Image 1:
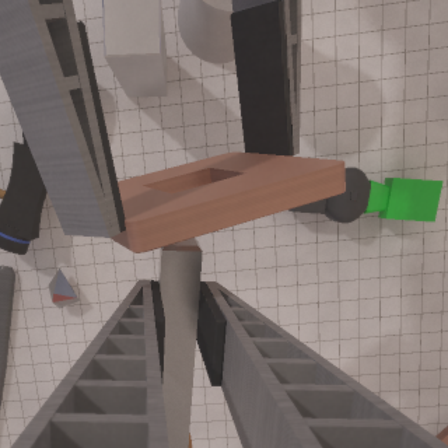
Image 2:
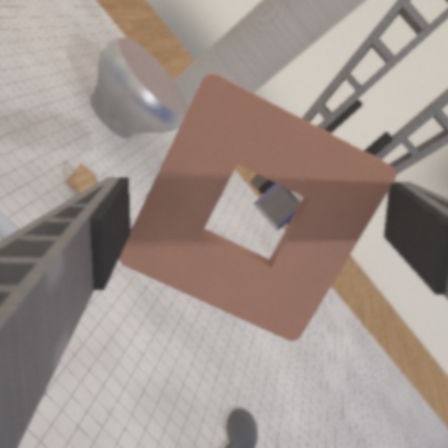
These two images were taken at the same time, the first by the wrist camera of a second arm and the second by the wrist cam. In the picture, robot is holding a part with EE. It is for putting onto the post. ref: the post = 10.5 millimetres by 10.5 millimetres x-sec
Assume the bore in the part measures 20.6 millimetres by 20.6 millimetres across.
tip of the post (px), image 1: (180, 241)
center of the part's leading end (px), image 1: (196, 206)
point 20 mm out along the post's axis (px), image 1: (185, 161)
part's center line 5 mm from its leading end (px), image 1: (193, 187)
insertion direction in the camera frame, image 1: [-0.03, 0.91, 0.40]
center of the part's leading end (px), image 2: (253, 210)
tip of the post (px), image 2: (278, 206)
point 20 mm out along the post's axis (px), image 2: (273, 214)
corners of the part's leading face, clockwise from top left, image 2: (207, 68), (392, 165), (293, 332), (119, 253)
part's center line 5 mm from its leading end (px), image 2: (254, 215)
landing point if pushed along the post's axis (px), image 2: (256, 206)
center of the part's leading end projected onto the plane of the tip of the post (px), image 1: (194, 237)
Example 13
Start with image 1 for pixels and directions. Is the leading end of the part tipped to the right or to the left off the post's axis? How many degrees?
right, 12°
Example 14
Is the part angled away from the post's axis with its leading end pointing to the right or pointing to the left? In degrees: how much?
right, 12°
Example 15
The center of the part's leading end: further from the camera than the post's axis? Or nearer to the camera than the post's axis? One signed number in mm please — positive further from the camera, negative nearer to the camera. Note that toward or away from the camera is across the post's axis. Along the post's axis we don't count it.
5.2
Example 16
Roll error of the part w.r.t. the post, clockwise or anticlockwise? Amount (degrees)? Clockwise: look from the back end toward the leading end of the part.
anticlockwise, 20°
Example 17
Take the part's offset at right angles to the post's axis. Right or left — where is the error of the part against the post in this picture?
Right
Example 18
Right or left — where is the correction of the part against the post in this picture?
Left
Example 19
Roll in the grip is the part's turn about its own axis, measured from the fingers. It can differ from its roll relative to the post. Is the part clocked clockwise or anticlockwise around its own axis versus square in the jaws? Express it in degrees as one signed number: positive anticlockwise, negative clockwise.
-26
